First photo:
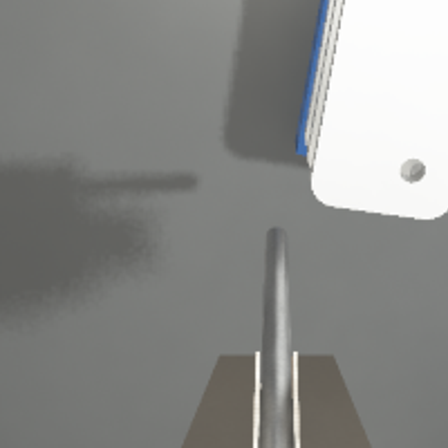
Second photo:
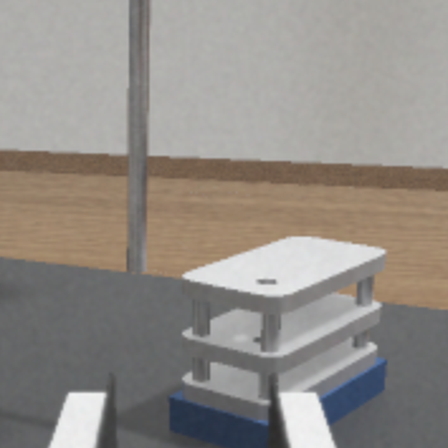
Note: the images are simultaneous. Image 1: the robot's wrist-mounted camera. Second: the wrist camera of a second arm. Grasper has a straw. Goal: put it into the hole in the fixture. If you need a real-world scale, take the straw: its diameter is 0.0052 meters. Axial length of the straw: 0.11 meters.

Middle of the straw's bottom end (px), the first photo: (276, 237)
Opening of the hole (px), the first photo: (412, 170)
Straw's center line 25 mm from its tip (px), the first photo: (276, 278)
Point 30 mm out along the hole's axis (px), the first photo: (435, 224)
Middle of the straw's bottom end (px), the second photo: (136, 270)
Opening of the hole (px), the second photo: (266, 281)
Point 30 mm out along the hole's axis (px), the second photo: (271, 166)
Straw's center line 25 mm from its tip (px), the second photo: (137, 173)
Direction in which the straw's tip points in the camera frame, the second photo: [-0.03, 0.93, 0.36]
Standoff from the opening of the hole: 2.6 mm
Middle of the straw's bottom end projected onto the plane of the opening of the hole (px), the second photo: (136, 280)
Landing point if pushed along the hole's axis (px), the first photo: (276, 232)

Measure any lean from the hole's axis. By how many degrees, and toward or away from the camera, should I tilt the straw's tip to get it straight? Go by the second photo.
5 degrees, away from the camera.

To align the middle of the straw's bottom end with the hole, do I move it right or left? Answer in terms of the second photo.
Right

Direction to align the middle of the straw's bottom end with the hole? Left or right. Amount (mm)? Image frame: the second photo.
34.7 mm right

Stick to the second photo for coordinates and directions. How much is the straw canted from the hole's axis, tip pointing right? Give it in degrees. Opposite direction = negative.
-1

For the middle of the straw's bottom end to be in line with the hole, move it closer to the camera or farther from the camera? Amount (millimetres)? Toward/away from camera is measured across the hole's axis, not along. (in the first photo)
7.9 mm closer

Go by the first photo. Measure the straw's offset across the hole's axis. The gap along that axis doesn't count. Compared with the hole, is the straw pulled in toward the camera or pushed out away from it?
Pushed out
